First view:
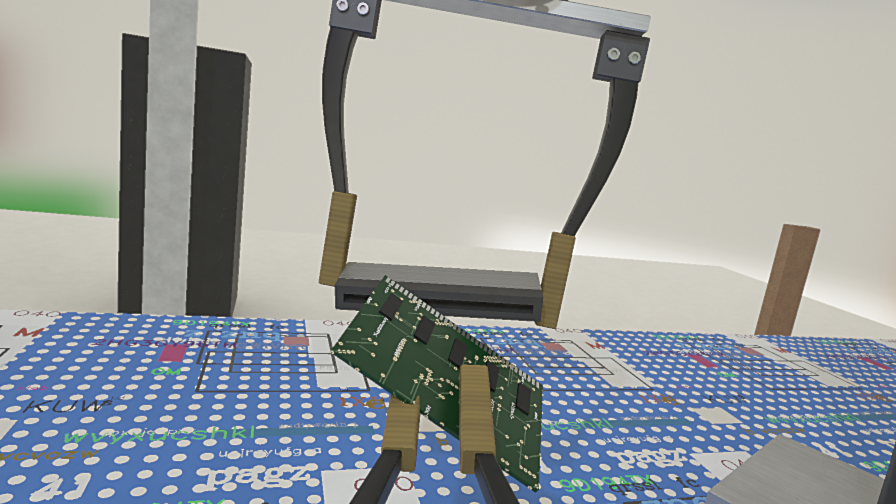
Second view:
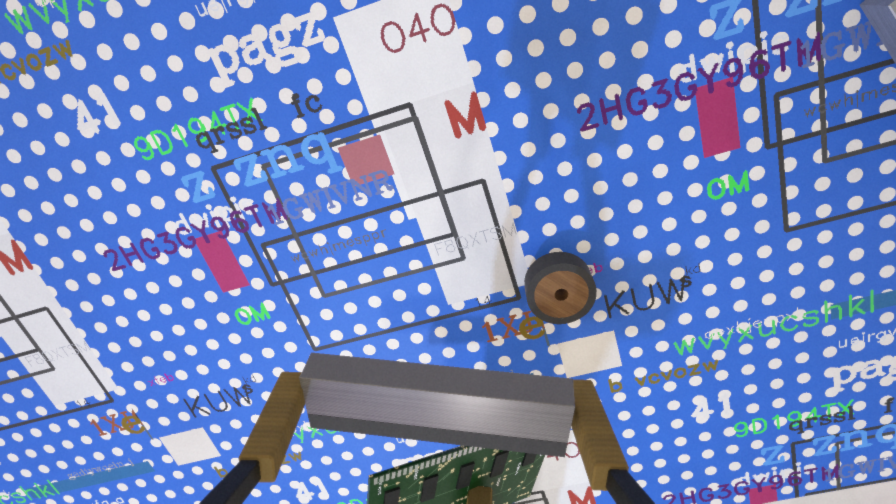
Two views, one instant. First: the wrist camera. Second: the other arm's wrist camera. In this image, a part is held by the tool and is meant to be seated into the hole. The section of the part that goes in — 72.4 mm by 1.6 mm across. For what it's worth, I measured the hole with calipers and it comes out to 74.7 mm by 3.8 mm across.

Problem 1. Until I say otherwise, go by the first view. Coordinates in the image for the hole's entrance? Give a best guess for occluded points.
(437, 303)
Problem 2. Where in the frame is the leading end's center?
(463, 331)
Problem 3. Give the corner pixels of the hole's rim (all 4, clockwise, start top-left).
(343, 293), (533, 305), (532, 313), (343, 302)
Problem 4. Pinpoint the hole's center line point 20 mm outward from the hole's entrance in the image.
(433, 329)
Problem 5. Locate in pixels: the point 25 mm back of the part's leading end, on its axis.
(452, 368)
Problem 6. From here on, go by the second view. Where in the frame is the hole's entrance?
(437, 428)
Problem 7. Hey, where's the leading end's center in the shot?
(470, 444)
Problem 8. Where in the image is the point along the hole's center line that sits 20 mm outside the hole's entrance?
(437, 464)
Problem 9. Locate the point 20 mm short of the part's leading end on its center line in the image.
(462, 477)
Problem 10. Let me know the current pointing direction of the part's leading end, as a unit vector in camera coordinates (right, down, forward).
[0.12, -0.80, -0.58]
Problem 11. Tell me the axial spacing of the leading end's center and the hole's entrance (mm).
12.7 mm
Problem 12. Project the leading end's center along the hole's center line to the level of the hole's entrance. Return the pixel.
(471, 420)
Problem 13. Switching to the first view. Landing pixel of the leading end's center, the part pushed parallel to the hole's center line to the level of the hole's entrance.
(464, 315)
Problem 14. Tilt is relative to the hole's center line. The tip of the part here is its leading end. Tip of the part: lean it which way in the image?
Left
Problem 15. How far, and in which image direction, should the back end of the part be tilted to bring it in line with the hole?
7° to the right
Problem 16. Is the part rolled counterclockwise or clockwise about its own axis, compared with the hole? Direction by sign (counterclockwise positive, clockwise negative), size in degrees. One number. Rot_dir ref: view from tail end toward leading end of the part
-32
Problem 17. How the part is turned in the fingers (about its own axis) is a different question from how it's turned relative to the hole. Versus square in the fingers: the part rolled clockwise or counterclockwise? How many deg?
Clockwise, 32 deg
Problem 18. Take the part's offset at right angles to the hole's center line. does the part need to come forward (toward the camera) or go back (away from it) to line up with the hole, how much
forward, 3.9 mm
